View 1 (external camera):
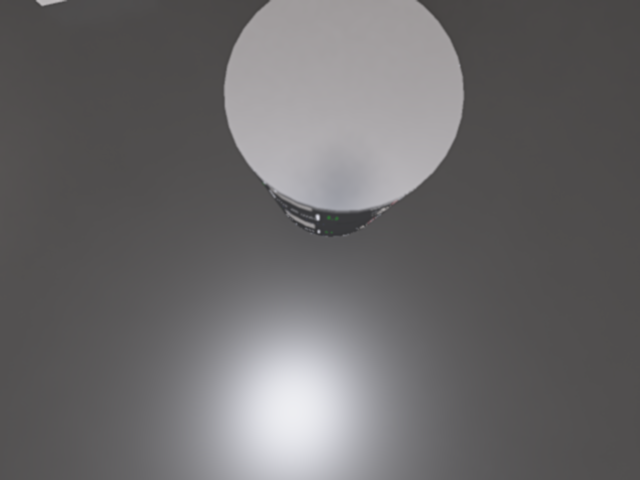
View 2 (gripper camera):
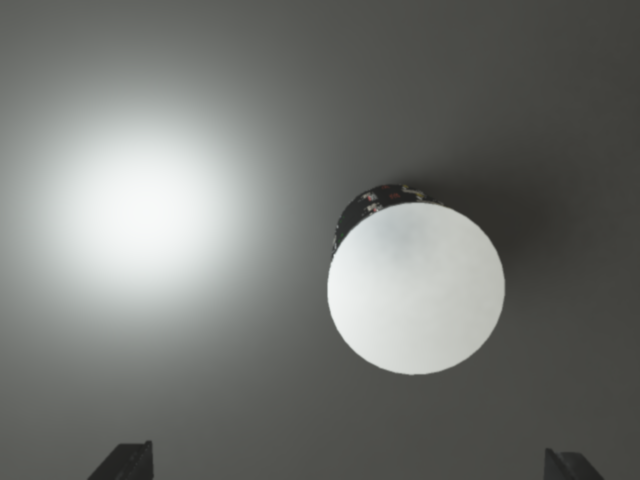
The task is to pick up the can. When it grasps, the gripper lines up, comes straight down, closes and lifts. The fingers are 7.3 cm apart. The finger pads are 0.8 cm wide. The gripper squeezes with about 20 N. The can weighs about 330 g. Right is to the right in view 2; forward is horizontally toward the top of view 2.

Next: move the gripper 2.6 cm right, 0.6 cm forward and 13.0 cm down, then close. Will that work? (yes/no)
yes

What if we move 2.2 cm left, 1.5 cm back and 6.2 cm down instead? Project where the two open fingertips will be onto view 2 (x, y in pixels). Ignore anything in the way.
[151, 396] and [396, 400]

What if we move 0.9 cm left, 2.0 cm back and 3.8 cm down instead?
[168, 455] and [453, 460]
